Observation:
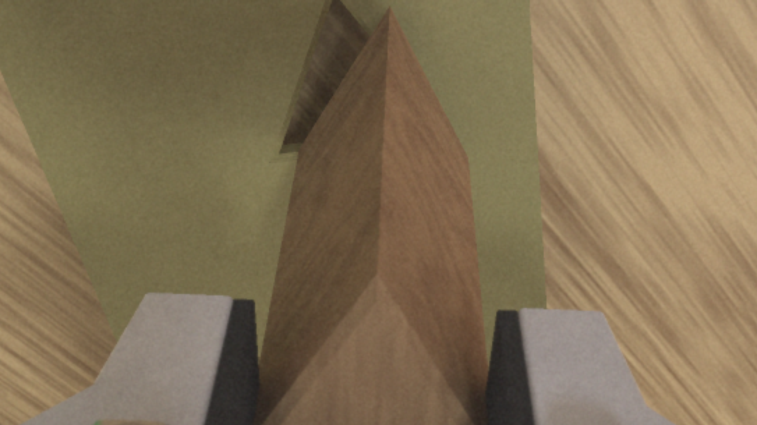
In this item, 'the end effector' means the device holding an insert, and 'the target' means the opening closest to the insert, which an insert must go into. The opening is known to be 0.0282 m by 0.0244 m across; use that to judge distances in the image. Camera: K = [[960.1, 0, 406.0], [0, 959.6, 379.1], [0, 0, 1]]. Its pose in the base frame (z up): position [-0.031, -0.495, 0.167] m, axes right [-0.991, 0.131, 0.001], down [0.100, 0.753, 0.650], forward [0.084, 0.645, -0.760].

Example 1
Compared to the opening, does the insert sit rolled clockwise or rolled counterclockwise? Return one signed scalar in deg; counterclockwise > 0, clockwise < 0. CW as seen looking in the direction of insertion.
-11

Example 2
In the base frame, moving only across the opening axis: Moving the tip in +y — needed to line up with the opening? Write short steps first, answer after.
Move right ≈ -5.1 mm, along [-0.98, 0.22, 0.00]
Move away from the camera ≈ 0.2 mm, along [0.22, 0.98, 0.00]
y: -5.1 × 0.22 + 0.2 × 0.98 = -0.9 mm
Answer: No

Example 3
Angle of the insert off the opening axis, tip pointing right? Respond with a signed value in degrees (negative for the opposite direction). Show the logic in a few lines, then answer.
Tip at [385, 104]
50 mm back along its center line: [377, 289]
If it were straight, that would be at [379, 287]
The difference has a component of 1.8 px left
At about 8.47 px/mm, that's 1.8 / 8.47 = 0.2 mm
Its back end leans asin(0.2 / 50) = 0° that way
Answer: 0

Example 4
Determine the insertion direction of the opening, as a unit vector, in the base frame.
[0.00, 0.00, -1.00]

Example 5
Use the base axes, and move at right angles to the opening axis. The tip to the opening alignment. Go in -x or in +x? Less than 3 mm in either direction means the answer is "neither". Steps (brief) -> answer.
Move right ≈ -5.1 mm, along [-0.98, 0.22, 0.00]
Move away from the camera ≈ 0.2 mm, along [0.22, 0.98, 0.00]
x: -5.1 × -0.98 + 0.2 × 0.22 = 5.0 mm
Answer: +x

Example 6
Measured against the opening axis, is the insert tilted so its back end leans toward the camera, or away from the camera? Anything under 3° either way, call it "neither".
neither

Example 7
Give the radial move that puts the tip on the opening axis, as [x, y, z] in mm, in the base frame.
[5.0, -1.0, 0.0]

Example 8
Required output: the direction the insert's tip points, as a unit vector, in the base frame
[-0.01, -0.01, -1.00]
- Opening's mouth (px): [353, 99]
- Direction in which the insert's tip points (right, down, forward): [0.00, -0.66, 0.76]
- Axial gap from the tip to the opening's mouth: 1.2 mm
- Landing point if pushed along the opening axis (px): [385, 100]
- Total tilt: 0°
